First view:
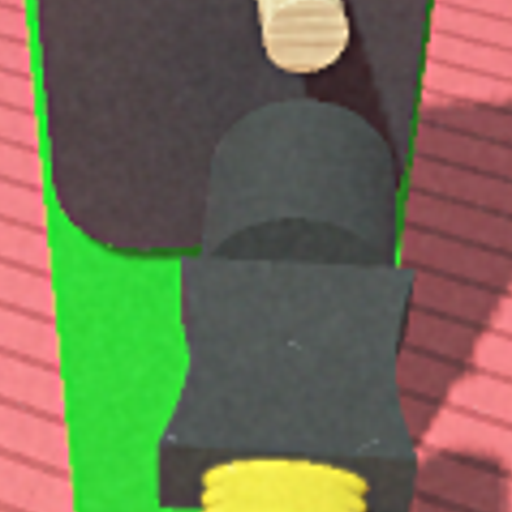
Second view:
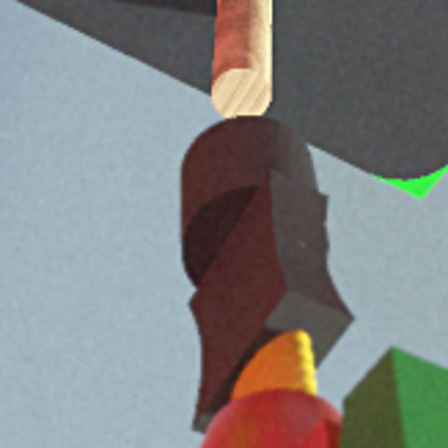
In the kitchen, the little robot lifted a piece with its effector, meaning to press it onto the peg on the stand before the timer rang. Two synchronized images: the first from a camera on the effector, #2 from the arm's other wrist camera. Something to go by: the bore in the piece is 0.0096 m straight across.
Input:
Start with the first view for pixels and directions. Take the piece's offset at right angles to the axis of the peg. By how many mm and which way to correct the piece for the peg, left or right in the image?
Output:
3.1 mm right

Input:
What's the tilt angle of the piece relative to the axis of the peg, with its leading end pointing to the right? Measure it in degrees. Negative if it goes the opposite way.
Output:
9

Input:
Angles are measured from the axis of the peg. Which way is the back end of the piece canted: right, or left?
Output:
It's canted left.

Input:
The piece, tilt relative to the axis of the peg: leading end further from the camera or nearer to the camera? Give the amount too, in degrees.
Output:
further, 2 degrees

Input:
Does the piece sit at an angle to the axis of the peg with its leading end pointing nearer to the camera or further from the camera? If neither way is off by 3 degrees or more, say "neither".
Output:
neither
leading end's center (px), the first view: (302,176)
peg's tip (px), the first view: (306,36)
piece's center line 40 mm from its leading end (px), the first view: (285,482)
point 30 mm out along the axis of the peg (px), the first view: (343,217)
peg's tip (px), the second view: (241,95)
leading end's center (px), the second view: (246,177)
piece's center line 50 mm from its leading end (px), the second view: (276,443)
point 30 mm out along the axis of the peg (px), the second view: (236,229)
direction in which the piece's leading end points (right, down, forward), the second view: [-0.04, -0.72, 0.70]
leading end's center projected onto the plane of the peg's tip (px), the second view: (249,77)
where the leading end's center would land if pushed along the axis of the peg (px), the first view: (276,40)
